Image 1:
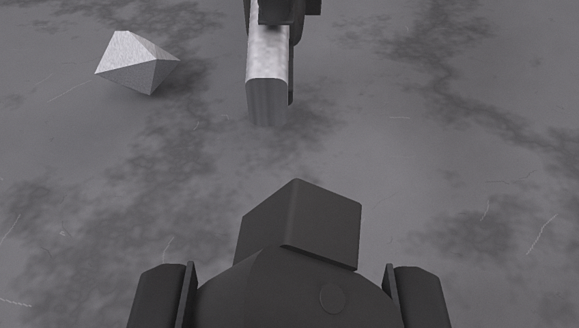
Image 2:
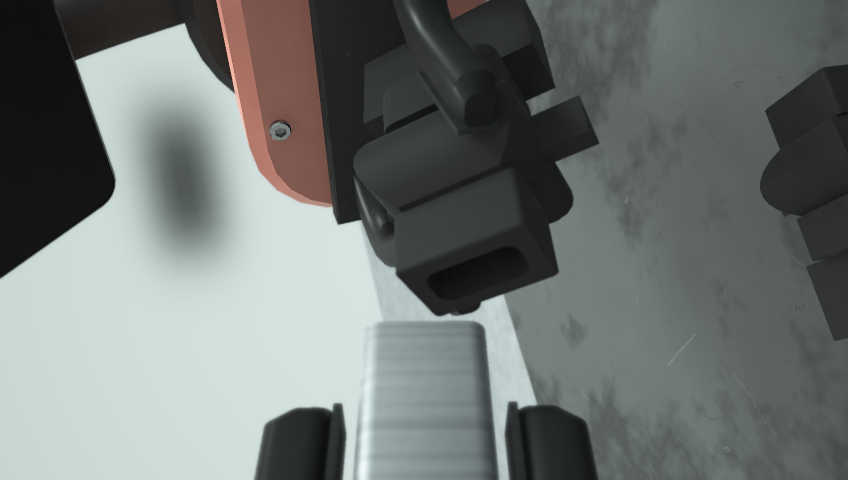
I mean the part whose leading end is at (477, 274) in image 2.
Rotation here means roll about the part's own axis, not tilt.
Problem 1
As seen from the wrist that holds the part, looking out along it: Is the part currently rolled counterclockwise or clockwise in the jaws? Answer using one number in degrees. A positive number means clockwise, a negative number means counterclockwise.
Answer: +29
